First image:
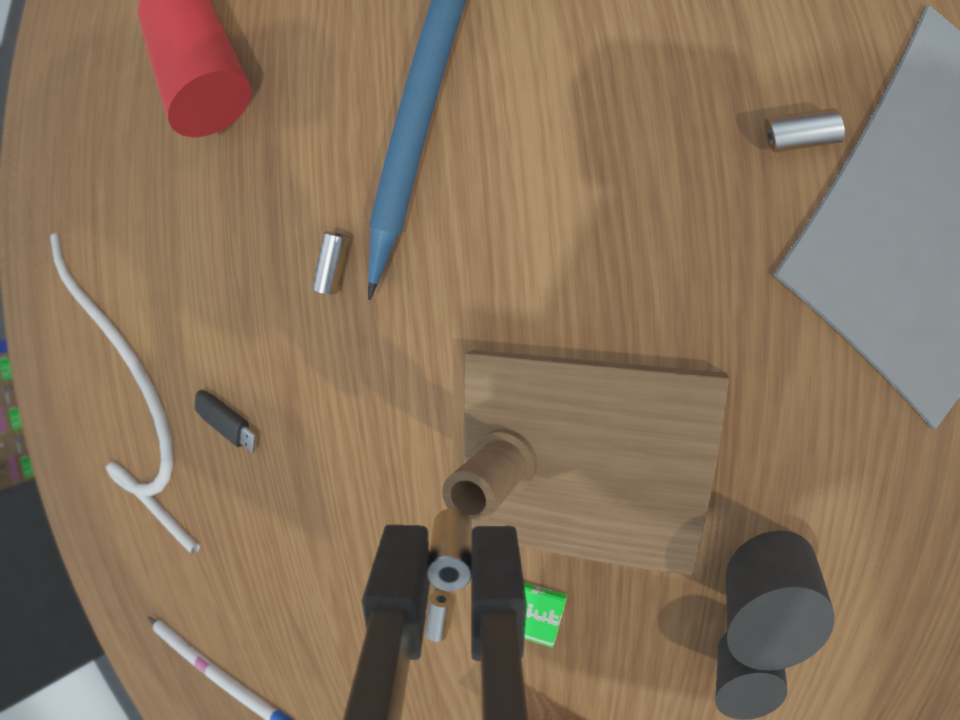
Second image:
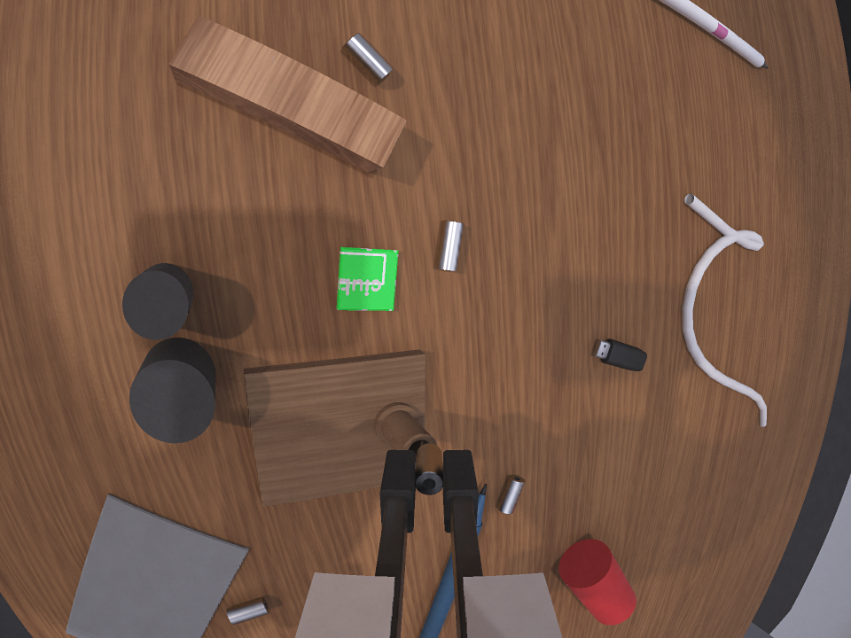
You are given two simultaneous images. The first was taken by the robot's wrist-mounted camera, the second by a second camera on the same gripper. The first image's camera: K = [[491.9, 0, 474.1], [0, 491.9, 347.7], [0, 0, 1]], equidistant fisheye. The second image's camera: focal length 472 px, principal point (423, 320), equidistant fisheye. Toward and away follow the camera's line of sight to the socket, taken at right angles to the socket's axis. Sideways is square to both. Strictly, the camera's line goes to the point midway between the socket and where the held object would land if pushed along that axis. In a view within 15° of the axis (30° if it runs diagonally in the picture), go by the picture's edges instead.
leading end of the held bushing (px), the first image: (452, 524)
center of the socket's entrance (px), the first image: (468, 497)
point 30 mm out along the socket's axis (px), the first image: (391, 572)
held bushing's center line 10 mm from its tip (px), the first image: (450, 552)
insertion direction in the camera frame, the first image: [0.41, -0.16, 0.90]
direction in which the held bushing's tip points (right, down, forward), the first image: [0.00, -0.19, 0.98]
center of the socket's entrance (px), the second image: (419, 451)
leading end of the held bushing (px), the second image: (429, 454)
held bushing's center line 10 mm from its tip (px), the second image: (429, 471)
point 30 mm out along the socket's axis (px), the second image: (463, 500)
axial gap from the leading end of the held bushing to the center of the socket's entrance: 7 mm
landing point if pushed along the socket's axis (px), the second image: (419, 444)
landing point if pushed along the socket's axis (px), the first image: (468, 508)
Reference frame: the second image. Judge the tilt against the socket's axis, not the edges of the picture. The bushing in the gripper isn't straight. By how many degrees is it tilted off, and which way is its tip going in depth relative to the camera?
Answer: 15°, tip away from the camera
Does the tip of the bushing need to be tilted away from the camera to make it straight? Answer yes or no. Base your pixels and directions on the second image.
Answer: no
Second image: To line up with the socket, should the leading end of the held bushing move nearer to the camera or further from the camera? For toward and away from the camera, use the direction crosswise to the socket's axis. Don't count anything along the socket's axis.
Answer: further
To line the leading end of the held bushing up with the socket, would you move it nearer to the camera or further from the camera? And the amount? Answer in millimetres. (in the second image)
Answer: 2 mm further
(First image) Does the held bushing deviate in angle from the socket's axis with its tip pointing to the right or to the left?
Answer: left
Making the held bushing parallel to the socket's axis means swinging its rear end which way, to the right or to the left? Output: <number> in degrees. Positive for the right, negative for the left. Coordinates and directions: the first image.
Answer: -19
